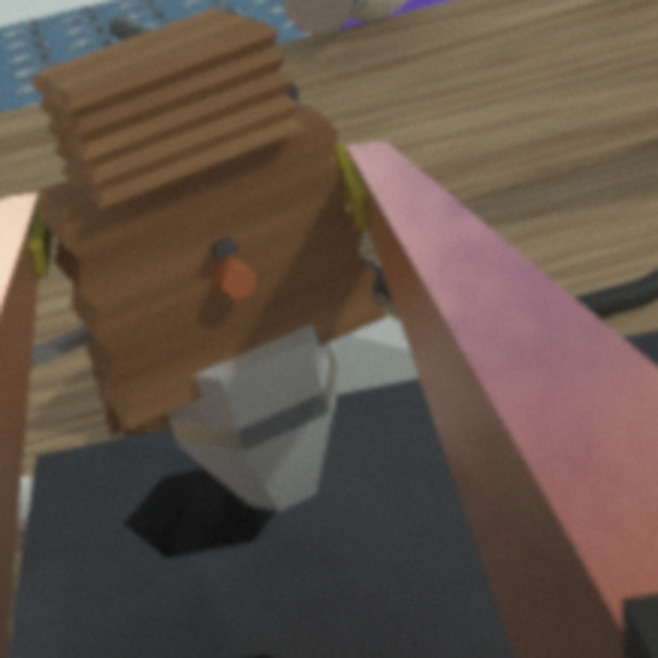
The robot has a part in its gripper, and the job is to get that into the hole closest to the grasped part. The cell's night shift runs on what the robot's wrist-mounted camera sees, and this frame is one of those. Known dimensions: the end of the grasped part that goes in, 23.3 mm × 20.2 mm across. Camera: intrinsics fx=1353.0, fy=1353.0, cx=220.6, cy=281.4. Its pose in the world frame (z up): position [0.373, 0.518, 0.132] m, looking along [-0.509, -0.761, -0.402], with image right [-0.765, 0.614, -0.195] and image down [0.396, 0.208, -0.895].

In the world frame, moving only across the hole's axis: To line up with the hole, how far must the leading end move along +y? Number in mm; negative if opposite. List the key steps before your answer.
Move right ≈ -11.0 mm, along [-0.84, 0.54, 0.00]
Move farther from the camera ≈ 9.8 mm, along [-0.54, -0.84, 0.00]
y: -11.0 × 0.54 + 9.8 × -0.84 = -14.2 mm
Final answer: -14.2
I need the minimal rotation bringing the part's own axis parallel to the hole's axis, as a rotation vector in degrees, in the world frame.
[-4, -3, 0]
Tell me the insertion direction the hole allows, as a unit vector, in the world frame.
[0.00, 0.00, -1.00]
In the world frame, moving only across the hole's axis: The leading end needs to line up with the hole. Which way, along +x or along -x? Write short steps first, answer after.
Move right ≈ -11.0 mm, along [-0.84, 0.54, 0.00]
Move farther from the camera ≈ 9.8 mm, along [-0.54, -0.84, 0.00]
x: -11.0 × -0.84 + 9.8 × -0.54 = 3.9 mm
Final answer: +x
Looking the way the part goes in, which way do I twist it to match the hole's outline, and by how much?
Clockwise, 17°
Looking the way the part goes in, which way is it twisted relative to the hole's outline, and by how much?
Counterclockwise, 17°
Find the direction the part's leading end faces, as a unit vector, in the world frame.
[-0.05, 0.07, -1.00]
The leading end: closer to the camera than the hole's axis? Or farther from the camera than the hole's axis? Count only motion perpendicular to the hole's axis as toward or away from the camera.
closer
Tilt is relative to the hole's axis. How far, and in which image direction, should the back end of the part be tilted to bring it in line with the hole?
5° to the right
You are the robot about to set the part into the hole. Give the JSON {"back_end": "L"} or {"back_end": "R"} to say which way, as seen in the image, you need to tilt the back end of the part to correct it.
{"back_end": "R"}
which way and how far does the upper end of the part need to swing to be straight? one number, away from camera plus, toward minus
-2°
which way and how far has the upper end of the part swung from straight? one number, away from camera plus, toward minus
+2°
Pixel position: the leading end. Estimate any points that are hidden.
[284, 488]
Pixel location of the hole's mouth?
[206, 507]
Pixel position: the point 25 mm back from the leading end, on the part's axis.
[233, 323]
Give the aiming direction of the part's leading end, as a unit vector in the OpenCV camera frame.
[0.28, 0.89, 0.37]
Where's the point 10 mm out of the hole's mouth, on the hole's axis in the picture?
[192, 447]
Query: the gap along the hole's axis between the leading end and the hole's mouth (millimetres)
6.4
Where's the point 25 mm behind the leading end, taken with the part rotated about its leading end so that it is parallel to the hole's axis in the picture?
[249, 322]
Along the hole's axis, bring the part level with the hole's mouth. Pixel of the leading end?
[293, 528]
